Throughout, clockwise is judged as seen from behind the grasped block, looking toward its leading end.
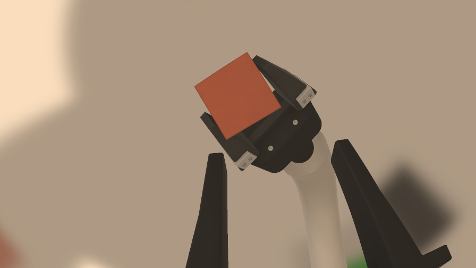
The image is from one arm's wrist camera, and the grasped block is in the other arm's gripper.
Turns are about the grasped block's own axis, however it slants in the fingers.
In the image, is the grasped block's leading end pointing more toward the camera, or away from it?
Toward
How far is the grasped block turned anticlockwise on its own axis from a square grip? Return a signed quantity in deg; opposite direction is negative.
16.1
